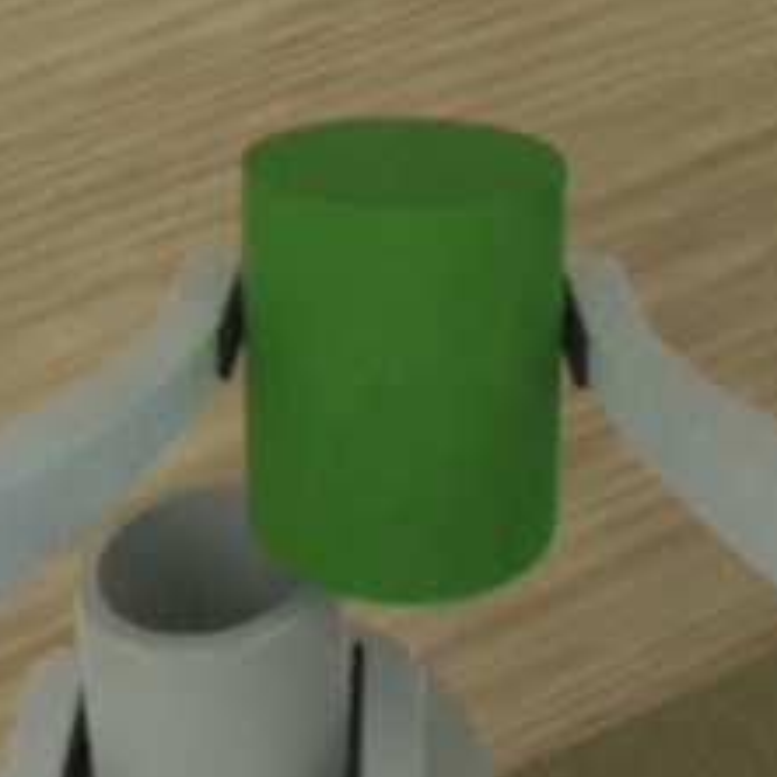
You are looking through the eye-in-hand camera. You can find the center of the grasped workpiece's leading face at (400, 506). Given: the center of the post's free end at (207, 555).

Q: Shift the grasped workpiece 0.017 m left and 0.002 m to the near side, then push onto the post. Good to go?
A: No. Swing the grasped workpiece's back end 3 degrees left and 3 degrees to the near side, pivoting on its leading end. Then make that move, and slide it straight on.
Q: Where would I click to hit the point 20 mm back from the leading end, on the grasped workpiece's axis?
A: (401, 290)
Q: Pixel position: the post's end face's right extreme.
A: (333, 541)
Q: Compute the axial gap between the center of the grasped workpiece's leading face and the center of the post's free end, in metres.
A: 0.001
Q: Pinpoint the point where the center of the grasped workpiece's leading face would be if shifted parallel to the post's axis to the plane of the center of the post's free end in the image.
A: (401, 518)
